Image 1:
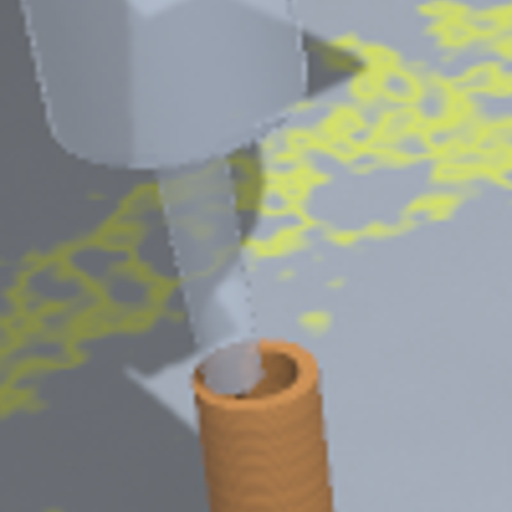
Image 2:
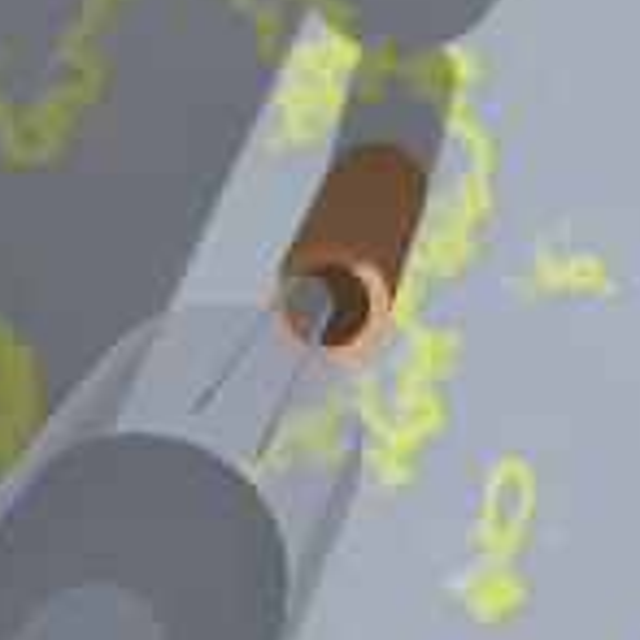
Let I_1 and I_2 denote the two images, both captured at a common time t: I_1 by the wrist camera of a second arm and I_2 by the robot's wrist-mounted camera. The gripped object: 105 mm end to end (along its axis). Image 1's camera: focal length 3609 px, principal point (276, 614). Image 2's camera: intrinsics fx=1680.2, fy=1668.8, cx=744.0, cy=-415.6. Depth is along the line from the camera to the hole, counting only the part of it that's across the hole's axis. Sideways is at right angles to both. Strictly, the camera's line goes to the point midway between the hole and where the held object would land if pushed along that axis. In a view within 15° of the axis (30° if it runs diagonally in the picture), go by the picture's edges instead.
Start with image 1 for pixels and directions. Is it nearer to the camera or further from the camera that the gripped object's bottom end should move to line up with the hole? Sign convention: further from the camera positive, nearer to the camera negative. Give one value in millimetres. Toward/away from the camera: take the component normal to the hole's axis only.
1
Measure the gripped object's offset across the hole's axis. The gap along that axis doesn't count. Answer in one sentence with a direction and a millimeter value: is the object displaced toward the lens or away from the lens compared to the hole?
It is displaced 1 mm toward the lens.
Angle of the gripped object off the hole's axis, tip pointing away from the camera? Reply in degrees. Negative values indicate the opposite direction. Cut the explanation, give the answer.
-1
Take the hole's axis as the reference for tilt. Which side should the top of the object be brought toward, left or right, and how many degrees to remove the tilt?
Right, 3°
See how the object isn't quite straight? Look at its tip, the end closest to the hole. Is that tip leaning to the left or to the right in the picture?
Right
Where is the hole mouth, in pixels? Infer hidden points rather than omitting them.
(255, 374)
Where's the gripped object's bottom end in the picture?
(234, 378)
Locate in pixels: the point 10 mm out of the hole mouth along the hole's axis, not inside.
(241, 259)
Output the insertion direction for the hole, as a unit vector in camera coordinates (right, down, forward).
[0.10, 0.79, 0.60]
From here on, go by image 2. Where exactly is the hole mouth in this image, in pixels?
(327, 306)
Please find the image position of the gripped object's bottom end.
(305, 302)
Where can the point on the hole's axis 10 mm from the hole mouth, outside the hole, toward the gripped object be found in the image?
(301, 369)
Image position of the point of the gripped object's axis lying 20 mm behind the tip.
(232, 424)
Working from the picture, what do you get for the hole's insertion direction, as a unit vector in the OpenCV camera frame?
[-0.06, -0.02, 1.00]
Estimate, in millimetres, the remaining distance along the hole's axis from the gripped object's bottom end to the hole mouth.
0 mm
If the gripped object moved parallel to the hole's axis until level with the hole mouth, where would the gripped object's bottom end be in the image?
(305, 301)
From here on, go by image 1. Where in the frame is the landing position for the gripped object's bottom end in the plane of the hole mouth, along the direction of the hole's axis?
(234, 381)
